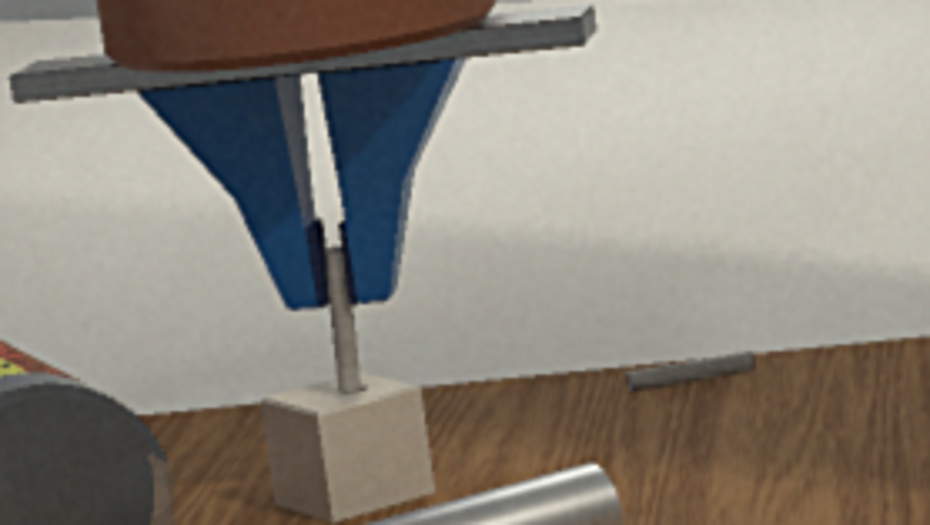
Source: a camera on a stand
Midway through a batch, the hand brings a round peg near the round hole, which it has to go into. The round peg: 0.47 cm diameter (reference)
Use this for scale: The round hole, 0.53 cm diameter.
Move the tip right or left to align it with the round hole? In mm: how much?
right, 1 mm

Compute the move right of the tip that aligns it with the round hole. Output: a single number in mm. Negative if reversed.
1

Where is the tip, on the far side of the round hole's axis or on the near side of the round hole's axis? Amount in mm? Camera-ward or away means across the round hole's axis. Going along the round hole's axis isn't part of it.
Unclear from this view: somewhere between 6 mm to the near side and 7 mm to the far side. I'd look again from closer, or from another side.

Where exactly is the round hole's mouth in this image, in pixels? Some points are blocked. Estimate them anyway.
[354, 389]

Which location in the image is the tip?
[350, 392]

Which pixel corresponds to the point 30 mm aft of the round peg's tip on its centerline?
[335, 249]

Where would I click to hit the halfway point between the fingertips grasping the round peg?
[342, 302]

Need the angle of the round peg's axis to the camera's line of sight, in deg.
80 degrees

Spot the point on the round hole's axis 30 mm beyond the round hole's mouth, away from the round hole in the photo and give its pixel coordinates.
[333, 249]

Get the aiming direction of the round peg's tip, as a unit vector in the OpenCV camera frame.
[0.08, 0.99, 0.15]

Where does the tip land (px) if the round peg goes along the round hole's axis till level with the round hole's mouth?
[350, 393]

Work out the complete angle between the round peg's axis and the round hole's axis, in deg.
4 degrees
